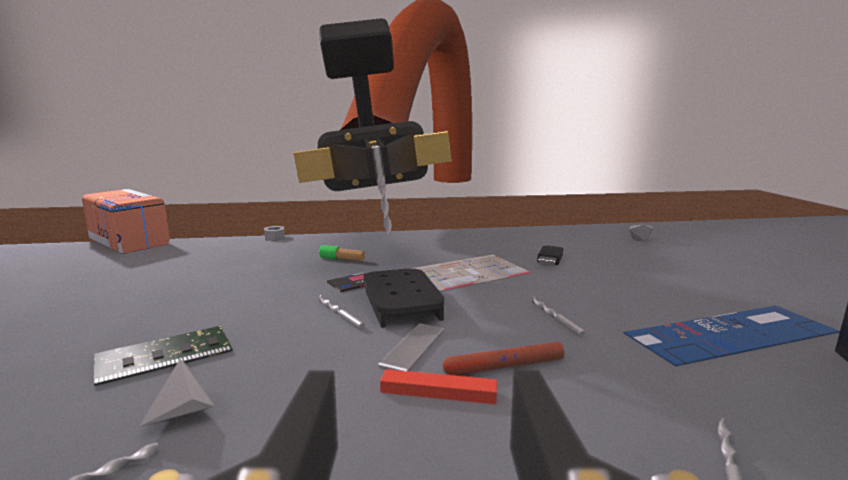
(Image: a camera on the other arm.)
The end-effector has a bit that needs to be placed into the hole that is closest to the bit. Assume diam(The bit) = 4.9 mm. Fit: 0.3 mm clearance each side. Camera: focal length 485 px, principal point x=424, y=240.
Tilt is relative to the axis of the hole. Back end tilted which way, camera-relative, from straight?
Away from the camera.

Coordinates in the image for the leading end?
x=389, y=234

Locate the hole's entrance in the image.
x=393, y=293

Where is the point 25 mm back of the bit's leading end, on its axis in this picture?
x=383, y=195

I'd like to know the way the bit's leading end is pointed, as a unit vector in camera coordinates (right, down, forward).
[0.13, 0.96, 0.23]

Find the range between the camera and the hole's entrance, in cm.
32.4 cm

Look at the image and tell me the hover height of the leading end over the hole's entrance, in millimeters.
40.6

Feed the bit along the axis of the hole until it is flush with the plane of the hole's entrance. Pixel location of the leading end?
x=390, y=293
